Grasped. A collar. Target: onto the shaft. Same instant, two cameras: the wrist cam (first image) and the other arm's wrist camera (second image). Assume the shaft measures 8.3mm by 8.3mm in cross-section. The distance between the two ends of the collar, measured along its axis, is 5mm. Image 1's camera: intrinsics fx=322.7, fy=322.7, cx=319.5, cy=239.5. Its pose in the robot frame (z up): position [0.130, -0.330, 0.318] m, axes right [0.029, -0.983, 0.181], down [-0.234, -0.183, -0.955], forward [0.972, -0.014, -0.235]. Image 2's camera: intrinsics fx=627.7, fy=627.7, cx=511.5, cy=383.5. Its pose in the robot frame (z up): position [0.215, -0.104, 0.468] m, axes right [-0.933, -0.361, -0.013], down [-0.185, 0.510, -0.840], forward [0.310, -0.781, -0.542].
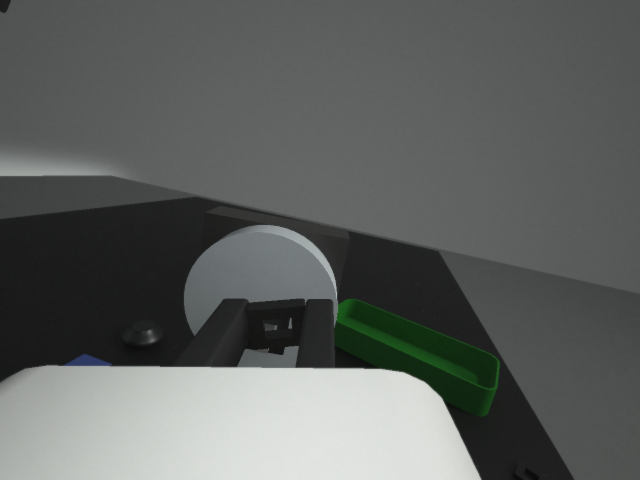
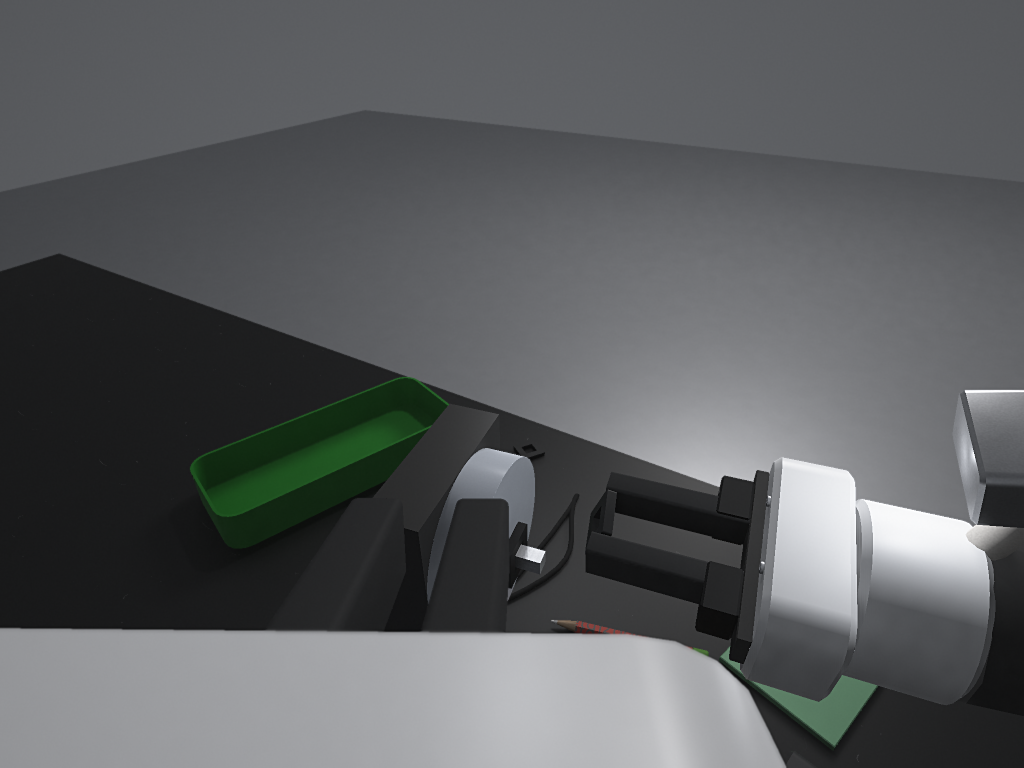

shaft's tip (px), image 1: (260, 345)
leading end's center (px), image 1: (277, 320)
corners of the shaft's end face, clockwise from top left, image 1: (254, 337), (269, 339), (267, 353), (252, 350)
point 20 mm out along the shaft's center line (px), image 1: (252, 368)
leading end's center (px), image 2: (595, 521)
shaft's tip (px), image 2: (542, 562)
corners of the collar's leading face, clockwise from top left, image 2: (607, 488), (601, 531), (584, 555), (590, 513)
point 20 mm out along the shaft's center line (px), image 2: (580, 573)
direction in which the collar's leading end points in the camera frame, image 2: [-0.95, -0.32, -0.04]
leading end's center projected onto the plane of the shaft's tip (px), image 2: (549, 509)
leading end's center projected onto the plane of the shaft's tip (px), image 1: (285, 298)
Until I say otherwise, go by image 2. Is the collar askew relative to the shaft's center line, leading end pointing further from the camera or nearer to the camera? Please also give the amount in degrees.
nearer, 21°
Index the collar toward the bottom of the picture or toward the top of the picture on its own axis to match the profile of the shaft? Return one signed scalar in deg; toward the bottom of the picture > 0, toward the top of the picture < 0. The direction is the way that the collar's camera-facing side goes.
-11
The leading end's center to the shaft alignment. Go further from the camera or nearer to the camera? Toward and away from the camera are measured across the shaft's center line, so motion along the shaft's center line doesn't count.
further
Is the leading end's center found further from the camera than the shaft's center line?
no
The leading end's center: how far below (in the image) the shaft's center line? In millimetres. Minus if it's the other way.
-26
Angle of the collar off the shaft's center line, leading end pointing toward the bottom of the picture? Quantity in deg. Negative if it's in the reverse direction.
-3
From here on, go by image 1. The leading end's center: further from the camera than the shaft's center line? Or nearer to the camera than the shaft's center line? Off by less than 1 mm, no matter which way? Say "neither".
nearer
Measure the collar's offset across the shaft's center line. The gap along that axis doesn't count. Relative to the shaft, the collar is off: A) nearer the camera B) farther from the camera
A
